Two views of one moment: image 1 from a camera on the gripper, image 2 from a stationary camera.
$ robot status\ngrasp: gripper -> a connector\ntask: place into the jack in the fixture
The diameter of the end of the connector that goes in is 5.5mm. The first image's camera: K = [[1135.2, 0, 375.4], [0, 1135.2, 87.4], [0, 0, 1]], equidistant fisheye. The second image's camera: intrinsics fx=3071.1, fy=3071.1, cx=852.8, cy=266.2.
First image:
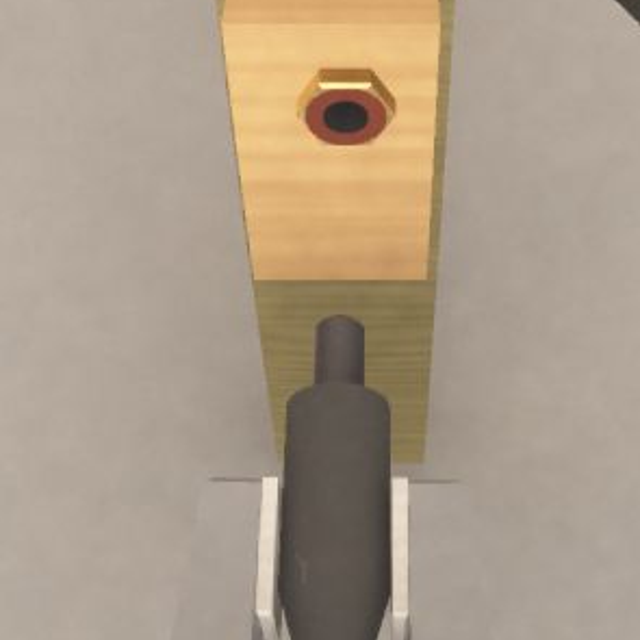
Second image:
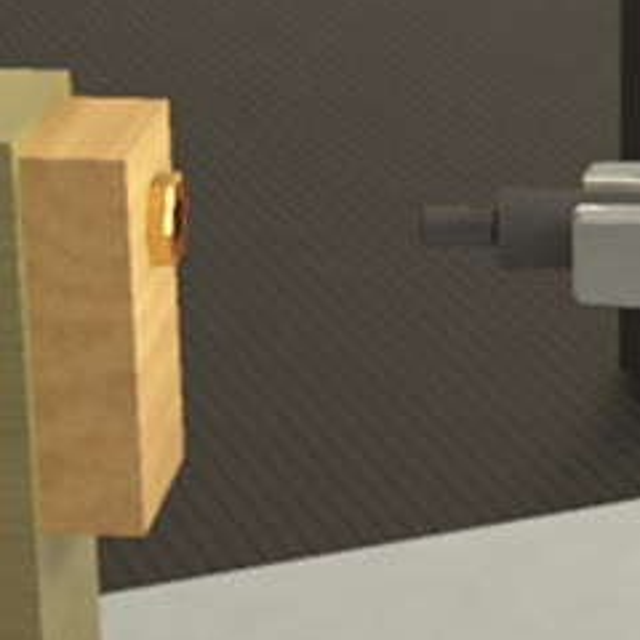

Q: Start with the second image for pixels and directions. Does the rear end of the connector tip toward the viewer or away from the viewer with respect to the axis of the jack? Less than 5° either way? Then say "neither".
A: neither
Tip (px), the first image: (340, 324)
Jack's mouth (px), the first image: (345, 117)
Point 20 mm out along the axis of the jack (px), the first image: (343, 236)
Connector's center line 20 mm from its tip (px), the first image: (336, 483)
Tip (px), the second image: (419, 226)
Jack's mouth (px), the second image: (178, 219)
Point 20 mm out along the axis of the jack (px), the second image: (325, 223)
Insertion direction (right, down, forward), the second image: [-1.00, -0.02, -0.03]
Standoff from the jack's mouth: 32.7 mm
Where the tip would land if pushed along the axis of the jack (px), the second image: (178, 220)
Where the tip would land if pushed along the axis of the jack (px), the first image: (344, 117)
